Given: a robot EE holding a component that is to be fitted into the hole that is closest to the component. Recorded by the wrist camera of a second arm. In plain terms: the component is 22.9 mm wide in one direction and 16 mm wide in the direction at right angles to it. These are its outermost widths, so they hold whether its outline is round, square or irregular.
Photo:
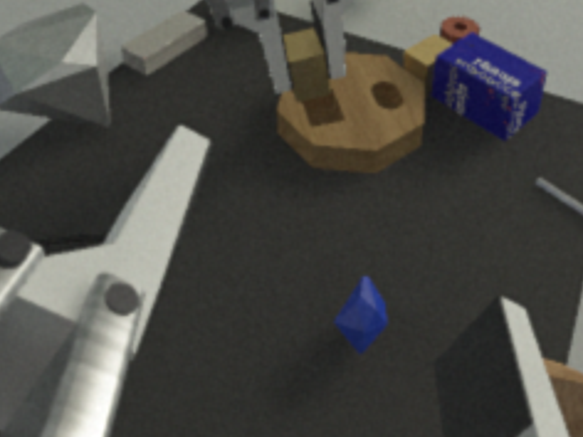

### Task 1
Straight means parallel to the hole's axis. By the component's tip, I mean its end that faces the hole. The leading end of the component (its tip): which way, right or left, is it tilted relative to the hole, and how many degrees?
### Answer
Right, 8°
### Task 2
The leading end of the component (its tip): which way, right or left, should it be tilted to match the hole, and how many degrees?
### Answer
Left, 8°
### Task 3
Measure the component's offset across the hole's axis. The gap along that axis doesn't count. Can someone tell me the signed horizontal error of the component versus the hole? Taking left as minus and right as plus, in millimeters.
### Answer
-6.0 mm
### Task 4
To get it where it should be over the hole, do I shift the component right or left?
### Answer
right
